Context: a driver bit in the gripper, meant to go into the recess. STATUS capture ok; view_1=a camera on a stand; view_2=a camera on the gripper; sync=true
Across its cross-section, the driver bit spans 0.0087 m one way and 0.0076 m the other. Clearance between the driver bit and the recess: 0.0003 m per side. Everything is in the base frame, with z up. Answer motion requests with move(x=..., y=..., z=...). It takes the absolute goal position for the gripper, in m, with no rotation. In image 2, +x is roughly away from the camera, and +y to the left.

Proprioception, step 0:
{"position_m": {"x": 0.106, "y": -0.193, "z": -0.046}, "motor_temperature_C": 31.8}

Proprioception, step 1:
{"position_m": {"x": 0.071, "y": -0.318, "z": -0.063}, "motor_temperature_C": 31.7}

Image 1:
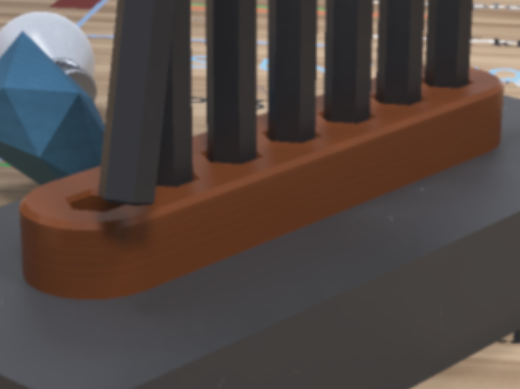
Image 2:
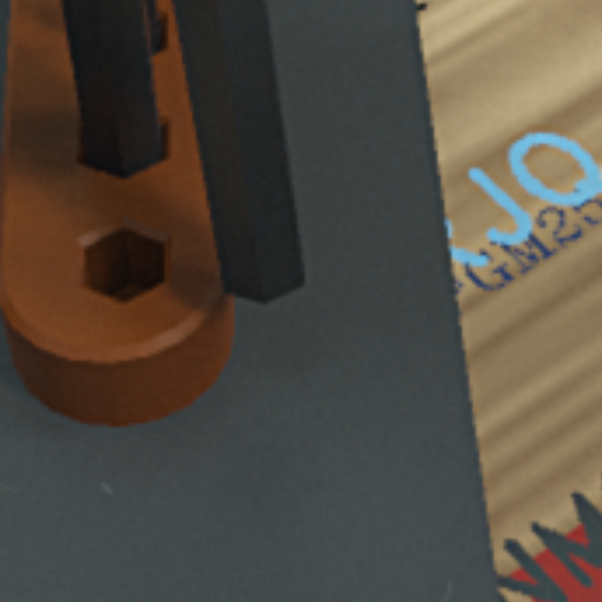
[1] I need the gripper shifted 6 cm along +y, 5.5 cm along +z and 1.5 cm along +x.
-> move(x=0.086, y=-0.258, z=-0.008)
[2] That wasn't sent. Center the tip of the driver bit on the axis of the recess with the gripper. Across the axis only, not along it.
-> move(x=0.078, y=-0.304, z=-0.063)
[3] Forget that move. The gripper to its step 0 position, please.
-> move(x=0.106, y=-0.193, z=-0.046)
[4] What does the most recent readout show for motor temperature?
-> 31.7 C
